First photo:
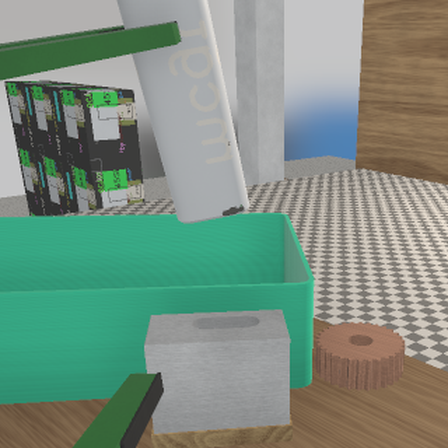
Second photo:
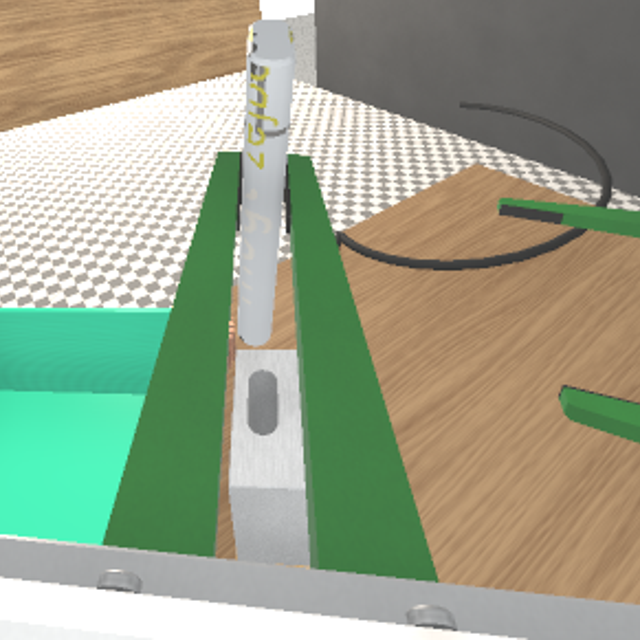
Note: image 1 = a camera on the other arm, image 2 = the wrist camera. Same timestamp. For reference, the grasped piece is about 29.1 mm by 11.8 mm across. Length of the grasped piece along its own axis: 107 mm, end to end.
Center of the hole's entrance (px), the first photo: [226, 322]
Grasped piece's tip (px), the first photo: [214, 214]
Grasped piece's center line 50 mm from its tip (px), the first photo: [182, 82]
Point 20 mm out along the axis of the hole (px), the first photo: [223, 279]
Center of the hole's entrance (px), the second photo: [262, 400]
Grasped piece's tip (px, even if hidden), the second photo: [254, 311]
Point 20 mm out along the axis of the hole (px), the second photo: [259, 362]
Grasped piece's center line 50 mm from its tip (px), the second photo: [260, 207]
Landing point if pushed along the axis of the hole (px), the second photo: [262, 406]
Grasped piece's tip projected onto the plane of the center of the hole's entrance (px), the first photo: [220, 322]
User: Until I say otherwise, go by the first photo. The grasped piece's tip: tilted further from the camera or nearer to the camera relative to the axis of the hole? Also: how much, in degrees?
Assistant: Further, 6 degrees
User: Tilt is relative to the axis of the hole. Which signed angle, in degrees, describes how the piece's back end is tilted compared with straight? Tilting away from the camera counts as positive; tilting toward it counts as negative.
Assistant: -6°
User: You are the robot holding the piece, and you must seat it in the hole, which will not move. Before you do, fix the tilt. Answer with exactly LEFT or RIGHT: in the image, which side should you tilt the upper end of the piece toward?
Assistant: RIGHT
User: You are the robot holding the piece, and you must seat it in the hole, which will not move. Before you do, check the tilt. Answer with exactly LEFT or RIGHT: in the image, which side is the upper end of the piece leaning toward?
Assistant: LEFT
